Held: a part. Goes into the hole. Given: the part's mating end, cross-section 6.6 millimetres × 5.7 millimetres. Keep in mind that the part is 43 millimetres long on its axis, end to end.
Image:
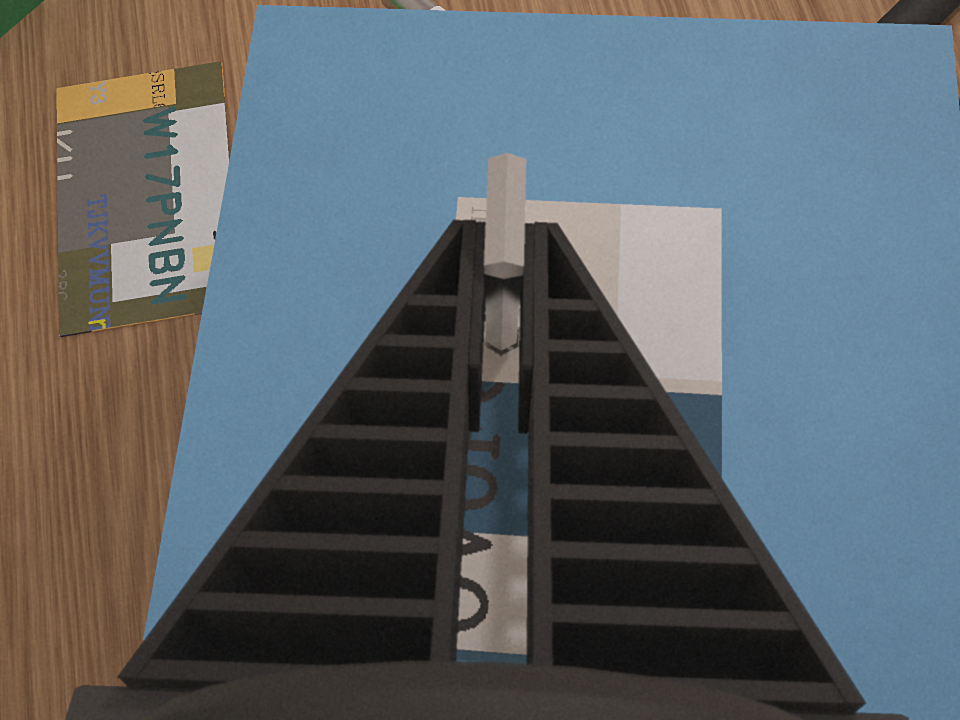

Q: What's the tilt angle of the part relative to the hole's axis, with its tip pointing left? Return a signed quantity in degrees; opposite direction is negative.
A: 3
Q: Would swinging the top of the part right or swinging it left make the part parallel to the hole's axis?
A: Left
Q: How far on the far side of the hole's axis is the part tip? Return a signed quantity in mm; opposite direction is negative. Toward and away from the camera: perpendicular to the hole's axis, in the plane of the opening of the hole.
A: 0
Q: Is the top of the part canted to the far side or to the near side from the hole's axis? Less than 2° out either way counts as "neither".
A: neither
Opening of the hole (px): (501,337)
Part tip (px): (501,334)
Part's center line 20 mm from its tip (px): (502,297)
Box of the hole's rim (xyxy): [485, 320, 518, 353]
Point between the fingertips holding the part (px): (504,258)
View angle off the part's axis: 18°
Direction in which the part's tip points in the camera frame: [0.00, 0.29, 0.96]
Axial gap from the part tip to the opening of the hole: 1 mm
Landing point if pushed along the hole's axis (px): (501,336)
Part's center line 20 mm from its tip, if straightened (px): (497,297)
